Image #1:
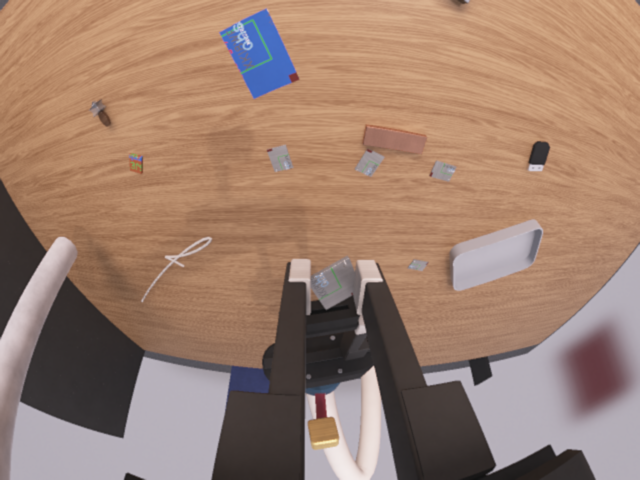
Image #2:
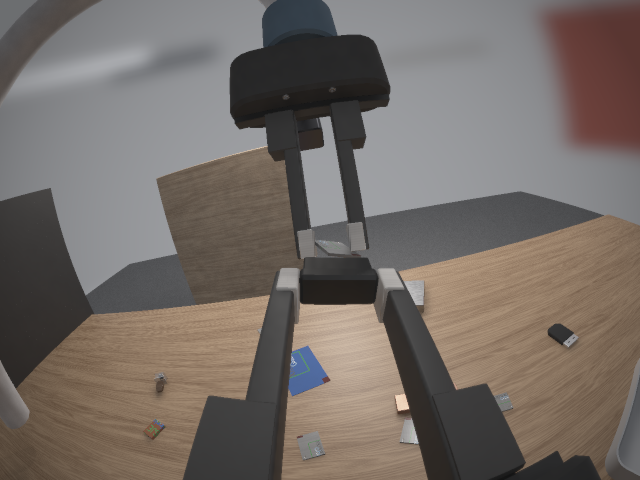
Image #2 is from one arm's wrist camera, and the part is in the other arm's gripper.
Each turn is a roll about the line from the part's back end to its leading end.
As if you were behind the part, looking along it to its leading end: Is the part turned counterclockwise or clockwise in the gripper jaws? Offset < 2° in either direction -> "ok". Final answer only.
Counterclockwise
